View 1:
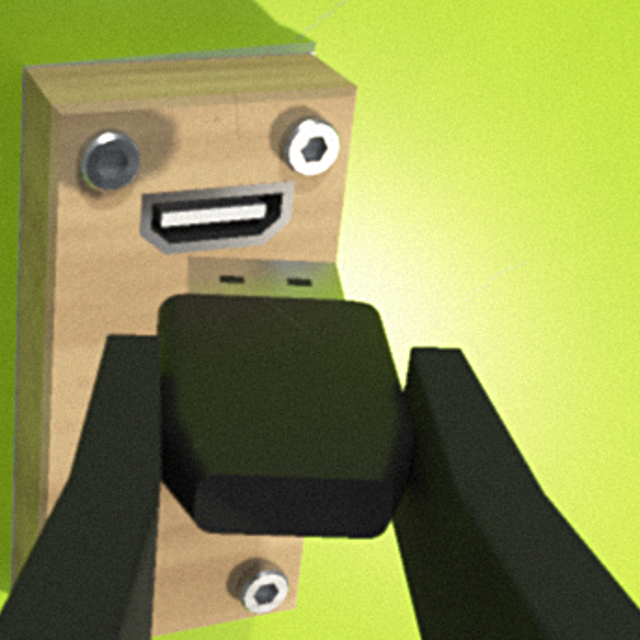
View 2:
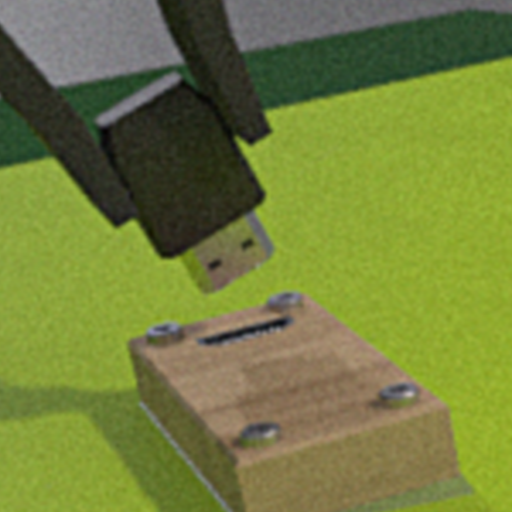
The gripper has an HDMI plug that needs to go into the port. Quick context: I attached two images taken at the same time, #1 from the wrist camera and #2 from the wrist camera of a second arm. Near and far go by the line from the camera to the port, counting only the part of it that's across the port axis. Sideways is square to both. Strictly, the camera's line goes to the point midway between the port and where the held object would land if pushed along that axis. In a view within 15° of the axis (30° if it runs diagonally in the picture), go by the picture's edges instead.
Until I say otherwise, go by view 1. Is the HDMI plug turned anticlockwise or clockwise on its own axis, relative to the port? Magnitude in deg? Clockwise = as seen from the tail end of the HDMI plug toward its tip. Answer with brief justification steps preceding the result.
Across its tip, its midline runs from (186,275) to (333,281)
Matched to the port, that would run from (186,274) to (333,282)
So it's rolled about 1° anticlockwise
So: 1° anticlockwise

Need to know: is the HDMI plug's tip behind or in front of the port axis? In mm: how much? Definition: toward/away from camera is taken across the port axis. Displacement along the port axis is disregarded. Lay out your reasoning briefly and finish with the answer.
View 1: tip at (260,278), port at (217,218)
View 2: tip at (239,272), port at (247,332)
Let g be the gap along the axis, d the offset away from view 1's camera, and s the offset to the right in view 1
s ≈ -0.6 mm
In view 1 it looks 6.9 mm out along the axis: 0.55 g + 0.84 d = 6.9
In view 2 it looks 9.7 mm out along the axis: 0.95 g - 0.19 d + 0.25 s = 9.7
Solving: g = 10.6 mm, d = 1.3 mm
So: 1.3 mm behind

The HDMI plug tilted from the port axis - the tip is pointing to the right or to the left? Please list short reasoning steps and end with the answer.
Tip at (260,278)
30 mm back along its center line: (290,485)
If it were straight, that would be at (415,462)
The difference has a component of 110.2 px to the left
At about 13.48 px/mm, that's 110.2 / 13.48 = 8.2 mm
Its tail end leans asin(8.2 / 30) = 16° that way, so its tip points to the right
So: Right
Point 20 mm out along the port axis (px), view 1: (298,313)
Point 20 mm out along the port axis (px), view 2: (222,215)
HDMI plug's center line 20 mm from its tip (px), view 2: (178,167)
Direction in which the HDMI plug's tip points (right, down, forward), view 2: [0.38, 0.74, 0.56]
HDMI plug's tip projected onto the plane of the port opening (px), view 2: (252,334)
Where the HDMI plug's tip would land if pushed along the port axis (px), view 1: (219,230)

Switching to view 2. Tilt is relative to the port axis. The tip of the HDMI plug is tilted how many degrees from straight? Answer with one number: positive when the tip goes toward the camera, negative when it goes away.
-7°
